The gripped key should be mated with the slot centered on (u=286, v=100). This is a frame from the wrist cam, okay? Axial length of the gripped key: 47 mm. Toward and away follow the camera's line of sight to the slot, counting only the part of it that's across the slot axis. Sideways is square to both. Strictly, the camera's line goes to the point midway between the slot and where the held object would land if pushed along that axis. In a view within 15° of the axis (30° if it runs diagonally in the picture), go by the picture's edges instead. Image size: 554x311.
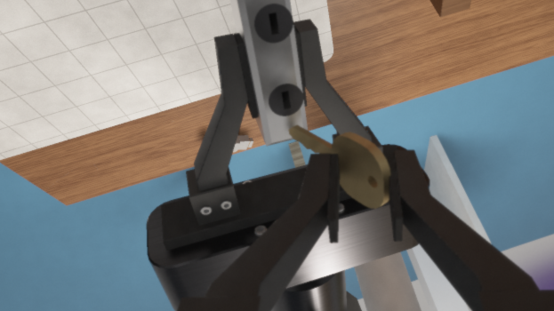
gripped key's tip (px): (291, 130)
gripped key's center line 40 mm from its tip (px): (369, 176)
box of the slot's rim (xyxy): [281, 90, 290, 109]
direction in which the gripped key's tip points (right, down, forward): [-0.65, -0.37, 0.66]
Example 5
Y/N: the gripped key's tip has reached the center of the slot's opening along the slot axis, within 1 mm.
yes
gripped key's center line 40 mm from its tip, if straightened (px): (324, 196)
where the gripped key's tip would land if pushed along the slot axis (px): (290, 129)
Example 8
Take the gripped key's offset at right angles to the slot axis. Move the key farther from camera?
No
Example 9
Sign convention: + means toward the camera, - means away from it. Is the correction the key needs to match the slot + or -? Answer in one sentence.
The correction is +.
